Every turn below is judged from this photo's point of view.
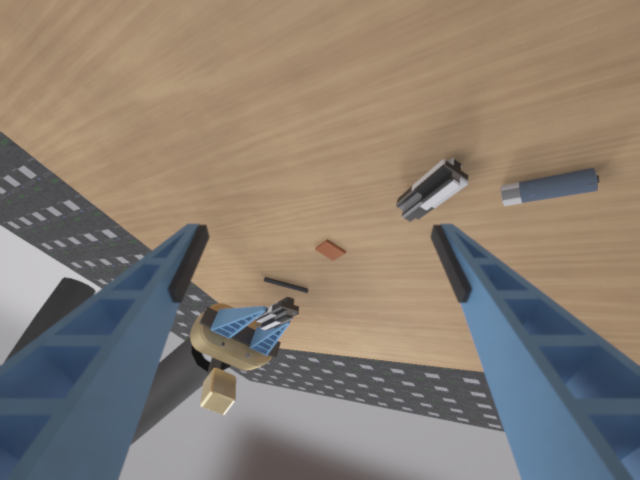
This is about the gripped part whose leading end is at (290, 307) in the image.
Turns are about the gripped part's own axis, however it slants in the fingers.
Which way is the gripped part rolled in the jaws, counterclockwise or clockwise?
Counterclockwise
